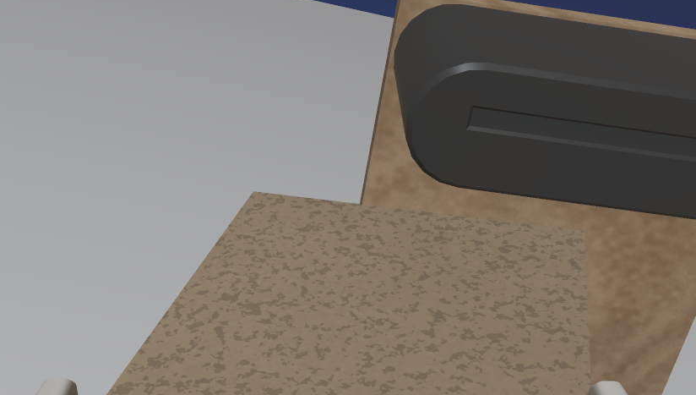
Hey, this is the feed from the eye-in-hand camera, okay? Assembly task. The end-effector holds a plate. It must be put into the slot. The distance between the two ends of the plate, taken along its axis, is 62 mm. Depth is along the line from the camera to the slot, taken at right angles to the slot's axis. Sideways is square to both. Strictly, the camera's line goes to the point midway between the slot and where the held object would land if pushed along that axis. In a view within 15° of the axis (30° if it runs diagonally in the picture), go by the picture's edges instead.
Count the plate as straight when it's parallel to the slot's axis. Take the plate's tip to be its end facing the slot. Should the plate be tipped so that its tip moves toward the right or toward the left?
Its tip should move toward the left.

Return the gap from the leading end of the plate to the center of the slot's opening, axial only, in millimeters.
8 mm

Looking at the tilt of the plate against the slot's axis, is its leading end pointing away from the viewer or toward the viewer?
Away

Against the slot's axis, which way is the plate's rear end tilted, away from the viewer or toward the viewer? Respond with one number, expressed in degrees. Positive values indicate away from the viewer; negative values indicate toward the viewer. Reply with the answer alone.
-7

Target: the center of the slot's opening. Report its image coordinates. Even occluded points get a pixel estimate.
[631, 140]

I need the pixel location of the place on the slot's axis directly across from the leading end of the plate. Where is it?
[649, 164]

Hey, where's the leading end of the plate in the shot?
[412, 216]

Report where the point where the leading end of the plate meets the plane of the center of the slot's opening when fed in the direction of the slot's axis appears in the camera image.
[407, 191]

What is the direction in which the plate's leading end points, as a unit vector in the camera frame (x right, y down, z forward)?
[0.23, -0.44, 0.87]

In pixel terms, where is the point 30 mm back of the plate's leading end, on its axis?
[369, 343]

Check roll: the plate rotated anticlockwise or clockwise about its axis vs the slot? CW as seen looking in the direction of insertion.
Anticlockwise

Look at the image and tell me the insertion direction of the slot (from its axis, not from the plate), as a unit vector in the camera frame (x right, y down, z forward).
[0.00, -0.47, 0.88]

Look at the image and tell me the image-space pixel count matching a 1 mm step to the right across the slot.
7.2
